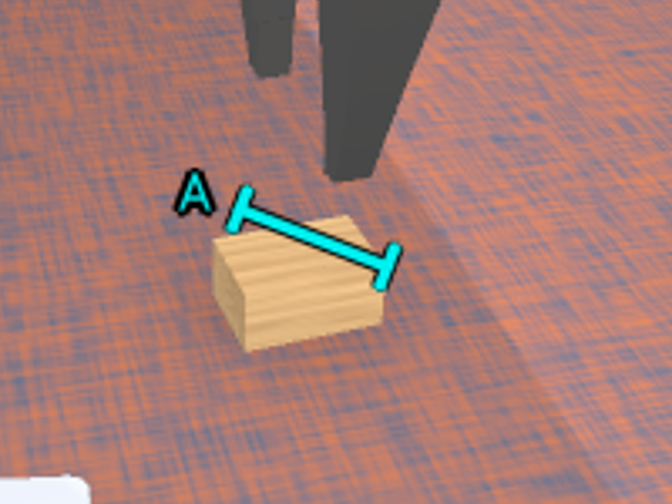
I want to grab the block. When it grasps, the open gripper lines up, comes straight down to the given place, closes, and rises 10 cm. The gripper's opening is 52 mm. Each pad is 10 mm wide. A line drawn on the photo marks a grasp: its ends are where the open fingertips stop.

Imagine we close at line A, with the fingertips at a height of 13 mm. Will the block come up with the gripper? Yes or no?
No
